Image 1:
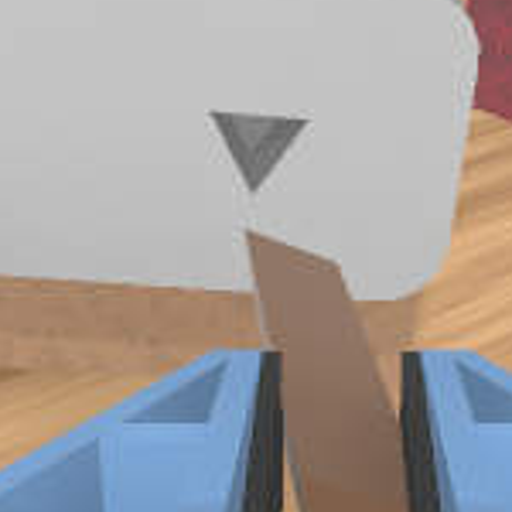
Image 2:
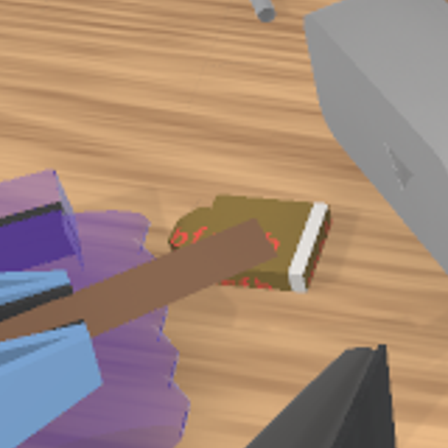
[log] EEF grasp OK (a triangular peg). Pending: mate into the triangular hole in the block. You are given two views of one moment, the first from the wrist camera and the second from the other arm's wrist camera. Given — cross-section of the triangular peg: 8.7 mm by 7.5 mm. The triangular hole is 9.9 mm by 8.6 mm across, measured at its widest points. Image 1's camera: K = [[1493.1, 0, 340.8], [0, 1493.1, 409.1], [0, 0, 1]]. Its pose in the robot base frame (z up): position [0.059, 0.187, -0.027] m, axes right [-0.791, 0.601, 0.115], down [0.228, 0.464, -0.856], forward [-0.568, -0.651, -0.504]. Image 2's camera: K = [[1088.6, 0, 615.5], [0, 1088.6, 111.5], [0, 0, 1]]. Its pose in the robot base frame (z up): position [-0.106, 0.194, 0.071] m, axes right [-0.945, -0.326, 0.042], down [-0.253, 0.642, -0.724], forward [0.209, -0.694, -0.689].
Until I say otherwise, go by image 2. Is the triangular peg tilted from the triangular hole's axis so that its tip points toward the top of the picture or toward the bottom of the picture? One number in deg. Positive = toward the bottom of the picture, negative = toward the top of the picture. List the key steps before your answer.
Tip at (265, 243)
30 mm back along its center line: (92, 317)
If it were straight, that would be at (95, 326)
The difference has a component of 9.6 px toward the top of the picture
At about 6.11 px/mm, that's 9.6 / 6.11 = 1.6 mm
Its tail end leans asin(1.6 / 30) = 3° that way, so its tip points toward the bottom of the picture
Answer: +3

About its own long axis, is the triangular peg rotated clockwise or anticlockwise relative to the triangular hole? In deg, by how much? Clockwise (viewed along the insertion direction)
Clockwise, 17°

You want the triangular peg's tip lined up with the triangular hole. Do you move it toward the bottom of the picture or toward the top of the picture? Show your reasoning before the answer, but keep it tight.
Tip at (265, 243), triangular hole at (399, 168)
Gap along the axis ≈ 28.0 mm
Pushed straight in, it lands at (403, 175)
Its miss has a component of 7.9 px toward the bottom of the picture
Scale that way ≈ 5.26 px/mm
Offset = 7.9 / 5.26 = 1.5 mm
Answer: Up

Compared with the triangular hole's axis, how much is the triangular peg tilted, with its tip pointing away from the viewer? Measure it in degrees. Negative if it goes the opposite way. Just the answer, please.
+7
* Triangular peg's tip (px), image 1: (280, 271)
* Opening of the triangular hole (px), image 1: (257, 143)
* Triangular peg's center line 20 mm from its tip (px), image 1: (304, 359)
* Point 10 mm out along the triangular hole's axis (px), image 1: (260, 181)
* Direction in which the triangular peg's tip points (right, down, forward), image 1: [-0.13, -0.41, 0.90]
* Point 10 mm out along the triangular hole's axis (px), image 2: (352, 191)
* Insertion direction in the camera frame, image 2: [0.78, -0.40, 0.47]
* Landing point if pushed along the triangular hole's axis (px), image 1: (268, 152)
